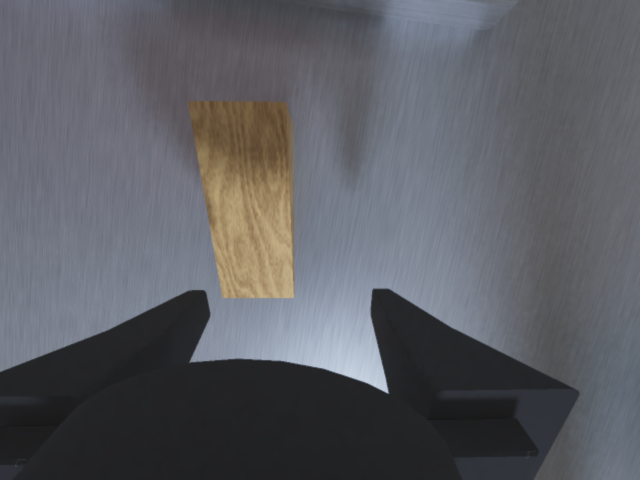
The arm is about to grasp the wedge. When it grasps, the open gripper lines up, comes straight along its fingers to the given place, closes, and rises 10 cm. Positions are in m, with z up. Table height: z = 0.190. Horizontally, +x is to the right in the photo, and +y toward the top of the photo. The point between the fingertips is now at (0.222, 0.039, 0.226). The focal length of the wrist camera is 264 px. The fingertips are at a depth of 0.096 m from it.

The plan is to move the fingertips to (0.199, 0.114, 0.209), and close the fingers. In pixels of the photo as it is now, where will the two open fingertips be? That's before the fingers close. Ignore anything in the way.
(156, 101) and (308, 101)

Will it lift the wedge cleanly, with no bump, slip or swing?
Yes

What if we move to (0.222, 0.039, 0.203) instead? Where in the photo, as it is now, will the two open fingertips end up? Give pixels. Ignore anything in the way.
(229, 284) and (360, 282)
